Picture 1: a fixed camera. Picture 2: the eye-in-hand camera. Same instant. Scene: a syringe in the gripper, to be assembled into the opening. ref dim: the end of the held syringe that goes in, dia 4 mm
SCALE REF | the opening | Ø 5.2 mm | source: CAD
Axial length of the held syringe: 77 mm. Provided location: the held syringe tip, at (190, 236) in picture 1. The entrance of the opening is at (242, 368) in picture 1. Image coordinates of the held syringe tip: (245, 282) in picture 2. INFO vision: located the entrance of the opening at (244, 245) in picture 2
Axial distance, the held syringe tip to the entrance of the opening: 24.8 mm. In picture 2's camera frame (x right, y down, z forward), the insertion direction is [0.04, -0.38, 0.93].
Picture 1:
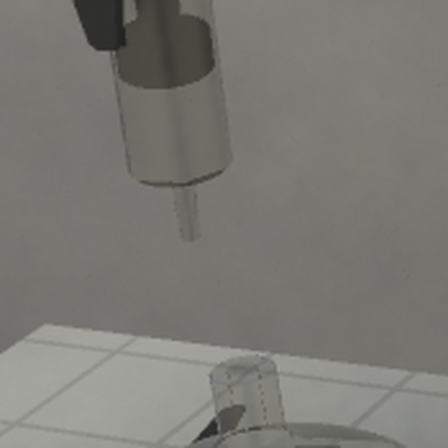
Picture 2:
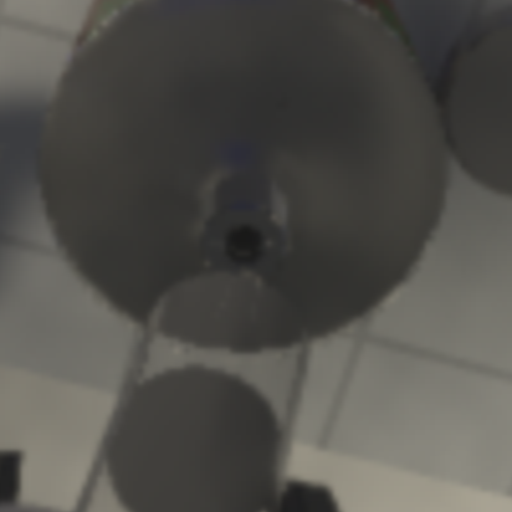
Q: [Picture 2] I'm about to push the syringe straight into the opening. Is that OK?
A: Not yet. Swing the syringe's rear end 8 deg to the right and 4 deg nearer to the camera, pivoting on its tip. Move the syringe 5.3 mm further from the camera. Then slide it straight in.
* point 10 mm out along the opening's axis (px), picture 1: (233, 316)
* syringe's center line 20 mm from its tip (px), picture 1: (175, 132)
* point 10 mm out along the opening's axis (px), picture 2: (244, 275)
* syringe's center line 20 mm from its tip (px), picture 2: (219, 373)
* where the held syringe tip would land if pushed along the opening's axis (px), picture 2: (244, 206)
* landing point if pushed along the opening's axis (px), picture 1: (212, 369)
